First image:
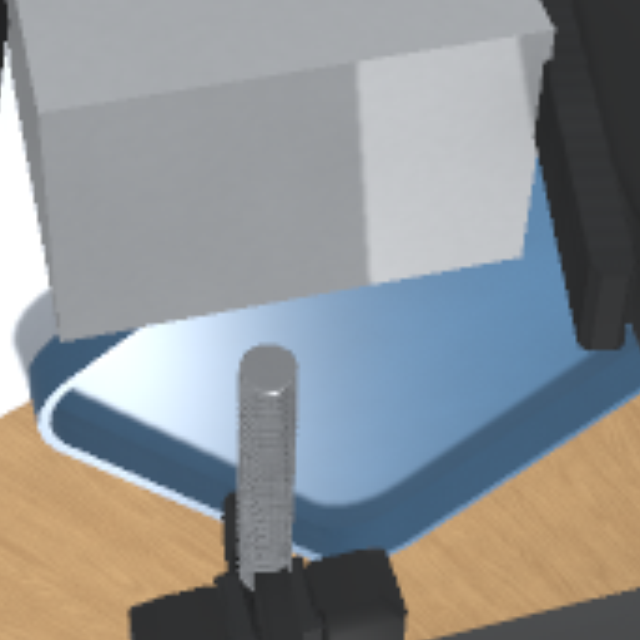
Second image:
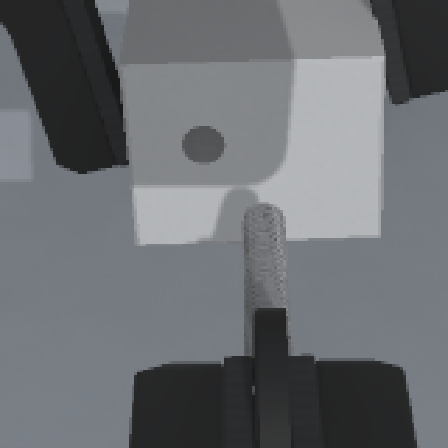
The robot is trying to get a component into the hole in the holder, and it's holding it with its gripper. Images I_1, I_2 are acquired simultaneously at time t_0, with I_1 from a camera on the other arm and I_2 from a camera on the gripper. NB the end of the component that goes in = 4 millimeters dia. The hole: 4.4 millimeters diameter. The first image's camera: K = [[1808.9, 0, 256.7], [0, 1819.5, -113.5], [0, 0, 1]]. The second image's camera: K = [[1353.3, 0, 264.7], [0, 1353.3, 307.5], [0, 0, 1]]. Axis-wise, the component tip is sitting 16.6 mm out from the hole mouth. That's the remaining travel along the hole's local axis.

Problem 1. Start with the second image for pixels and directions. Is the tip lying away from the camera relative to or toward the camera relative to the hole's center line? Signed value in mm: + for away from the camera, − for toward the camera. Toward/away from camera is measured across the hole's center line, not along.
-1.0
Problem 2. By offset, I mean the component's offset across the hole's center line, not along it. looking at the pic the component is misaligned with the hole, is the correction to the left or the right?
to the left
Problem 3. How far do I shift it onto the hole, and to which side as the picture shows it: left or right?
5.9 mm to the left
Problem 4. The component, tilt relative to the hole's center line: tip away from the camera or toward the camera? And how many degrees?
0.0°
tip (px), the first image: (268, 366)
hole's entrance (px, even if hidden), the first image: (171, 200)
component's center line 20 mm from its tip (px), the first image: (265, 538)
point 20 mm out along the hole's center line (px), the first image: (178, 405)
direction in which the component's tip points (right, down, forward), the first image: [0.01, -0.78, -0.62]
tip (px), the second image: (263, 220)
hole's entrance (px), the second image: (203, 145)
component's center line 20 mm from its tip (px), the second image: (268, 348)
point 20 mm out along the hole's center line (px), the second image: (199, 249)
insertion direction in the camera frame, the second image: [-0.02, -0.57, 0.82]
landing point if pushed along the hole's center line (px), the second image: (260, 136)
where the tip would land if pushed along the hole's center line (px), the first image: (271, 193)
